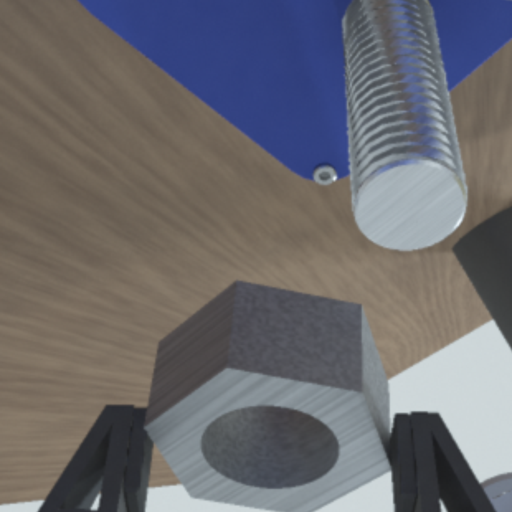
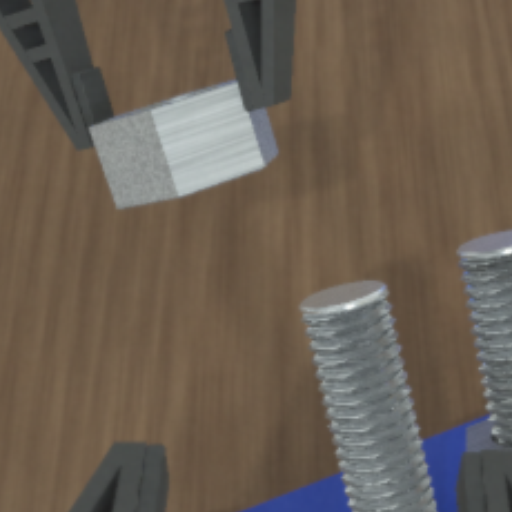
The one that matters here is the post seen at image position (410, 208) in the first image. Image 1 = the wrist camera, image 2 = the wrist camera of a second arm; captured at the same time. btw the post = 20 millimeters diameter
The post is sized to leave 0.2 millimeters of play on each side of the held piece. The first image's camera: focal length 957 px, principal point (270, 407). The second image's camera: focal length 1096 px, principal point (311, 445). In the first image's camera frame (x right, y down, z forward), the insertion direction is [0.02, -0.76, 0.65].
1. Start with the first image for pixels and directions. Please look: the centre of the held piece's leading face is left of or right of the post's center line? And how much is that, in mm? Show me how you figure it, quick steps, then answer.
Leading end at (275, 362), post at (410, 208)
Gap along the axis ≈ 29.7 mm
Pushed straight on, it lands at (278, 239)
Its miss has a component of 133.1 px left
Scale that way ≈ 5.77 px/mm
Offset = 133.1 / 5.77 = 23.1 mm
So: left, 23.1 mm

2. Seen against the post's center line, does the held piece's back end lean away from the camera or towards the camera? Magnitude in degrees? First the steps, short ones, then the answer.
If it were straight, the held piece would be seen about 47° from end-on
It's seen about 48° from end-on
Its back end leans 48 - 47 = 1° away from the camera, so its leading end points towards the camera
So: away, 1 degree

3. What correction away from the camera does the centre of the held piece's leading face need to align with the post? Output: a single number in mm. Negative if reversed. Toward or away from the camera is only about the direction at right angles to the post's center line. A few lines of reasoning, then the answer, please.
The first image: leading end at (275, 362), post at (410, 208)
The second image: leading end at (200, 181), post at (341, 294)
Let g be the gap along the axis, d the offset away from the first image's camera, and s the offset to the right in the first image
s ≈ -23.1 mm
In the first image it looks 20.3 mm out along the axis: 0.62 g + 0.78 d + 0.09 s = 20.3
In the second image it looks 29.8 mm out along the axis: 0.98 g - 0.21 d - 0.08 s = 29.8
Solving: g = 29.6 mm, d = 5.1 mm
So: -5.1

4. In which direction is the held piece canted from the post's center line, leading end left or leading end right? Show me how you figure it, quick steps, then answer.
Leading end at (275, 362)
10 mm back along its center line: (272, 411)
If it were straight, that would be at (274, 410)
The difference has a component of 2.4 px left
At about 6.64 px/mm, that's 2.4 / 6.64 = 0.4 mm
Its back end leans asin(0.4 / 10) = 2° that way, so its leading end points right
So: right
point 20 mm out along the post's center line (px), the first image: (419, 288)
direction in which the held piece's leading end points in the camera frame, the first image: [0.05, -0.78, 0.63]
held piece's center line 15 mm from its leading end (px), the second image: (176, 109)
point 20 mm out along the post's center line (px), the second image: (319, 202)
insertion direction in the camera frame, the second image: [0.24, 0.91, 0.34]
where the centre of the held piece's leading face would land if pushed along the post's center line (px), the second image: (237, 316)

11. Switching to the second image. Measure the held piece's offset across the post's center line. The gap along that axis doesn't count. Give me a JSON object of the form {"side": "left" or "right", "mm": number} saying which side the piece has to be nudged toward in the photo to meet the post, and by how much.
{"side": "right", "mm": 23.1}
